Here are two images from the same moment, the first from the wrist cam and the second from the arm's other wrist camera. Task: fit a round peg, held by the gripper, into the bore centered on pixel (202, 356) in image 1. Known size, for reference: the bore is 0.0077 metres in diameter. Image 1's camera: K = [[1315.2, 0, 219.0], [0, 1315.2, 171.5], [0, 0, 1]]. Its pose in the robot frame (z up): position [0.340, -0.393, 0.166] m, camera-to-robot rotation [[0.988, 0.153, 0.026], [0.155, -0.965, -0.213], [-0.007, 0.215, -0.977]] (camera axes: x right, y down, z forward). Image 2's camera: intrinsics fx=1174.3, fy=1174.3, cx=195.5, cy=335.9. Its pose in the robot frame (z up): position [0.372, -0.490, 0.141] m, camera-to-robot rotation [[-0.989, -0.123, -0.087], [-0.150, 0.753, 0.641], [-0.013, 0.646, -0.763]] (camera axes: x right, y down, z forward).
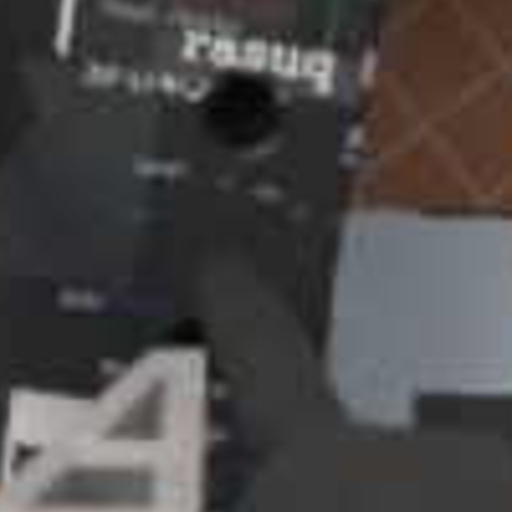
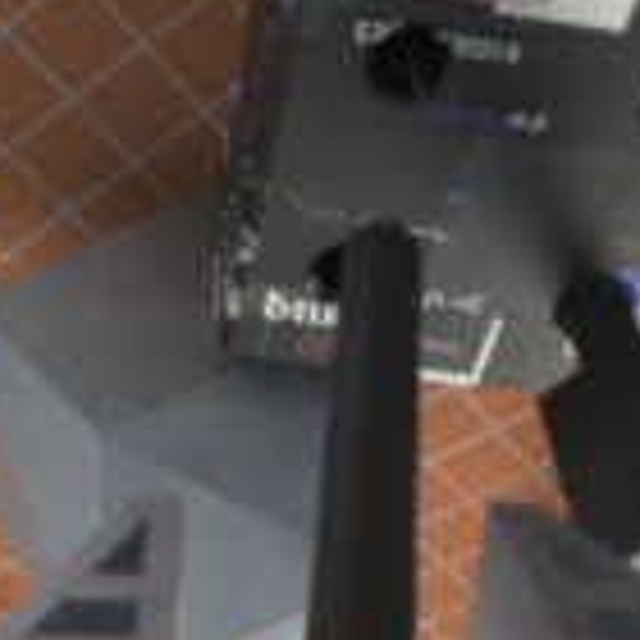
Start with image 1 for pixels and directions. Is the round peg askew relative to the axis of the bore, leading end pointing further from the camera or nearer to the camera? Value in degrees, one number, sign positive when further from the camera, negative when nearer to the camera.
+1

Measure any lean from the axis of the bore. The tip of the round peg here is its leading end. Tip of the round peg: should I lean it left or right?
Right.

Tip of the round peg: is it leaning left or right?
Left.

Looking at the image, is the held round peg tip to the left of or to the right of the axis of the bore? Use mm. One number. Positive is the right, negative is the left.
+3

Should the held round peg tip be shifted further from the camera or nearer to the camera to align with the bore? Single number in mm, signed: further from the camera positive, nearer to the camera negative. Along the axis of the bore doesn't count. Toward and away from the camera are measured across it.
+11

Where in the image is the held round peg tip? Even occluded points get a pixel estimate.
(231, 293)

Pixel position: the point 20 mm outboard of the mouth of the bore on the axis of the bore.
(198, 436)

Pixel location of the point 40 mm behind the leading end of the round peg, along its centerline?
(325, 485)

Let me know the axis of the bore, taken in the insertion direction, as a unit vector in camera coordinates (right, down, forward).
[0.01, -0.21, 0.98]

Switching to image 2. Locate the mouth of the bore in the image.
(408, 66)

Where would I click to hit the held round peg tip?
(382, 248)

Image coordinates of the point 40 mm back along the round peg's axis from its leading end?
(362, 598)

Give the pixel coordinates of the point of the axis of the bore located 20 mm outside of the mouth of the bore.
(439, 180)

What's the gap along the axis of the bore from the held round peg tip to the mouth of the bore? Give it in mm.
14 mm

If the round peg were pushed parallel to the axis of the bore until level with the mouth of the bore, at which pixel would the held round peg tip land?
(368, 166)

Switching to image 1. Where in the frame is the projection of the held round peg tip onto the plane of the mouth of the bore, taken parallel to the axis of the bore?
(231, 250)
